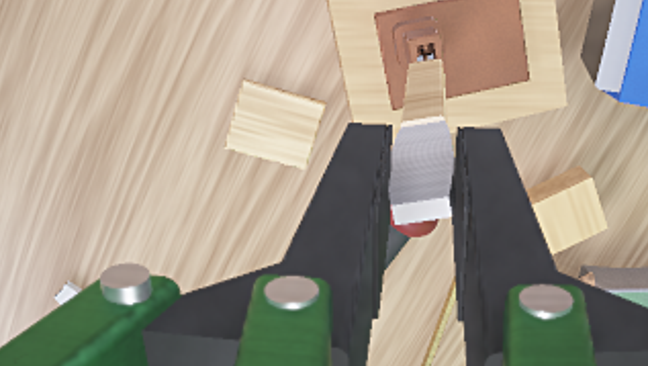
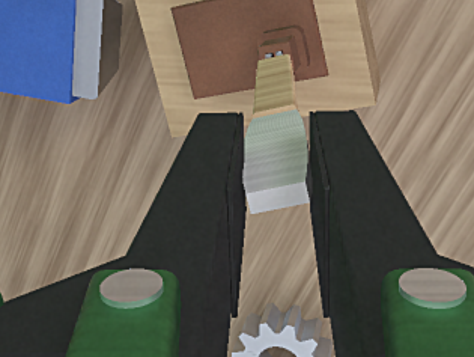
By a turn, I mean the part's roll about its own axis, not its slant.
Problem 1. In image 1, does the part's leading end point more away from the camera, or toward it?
away

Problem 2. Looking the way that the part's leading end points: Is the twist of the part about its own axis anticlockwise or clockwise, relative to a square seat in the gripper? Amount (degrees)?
11.7° anticlockwise

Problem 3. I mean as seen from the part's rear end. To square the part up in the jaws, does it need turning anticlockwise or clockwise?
clockwise
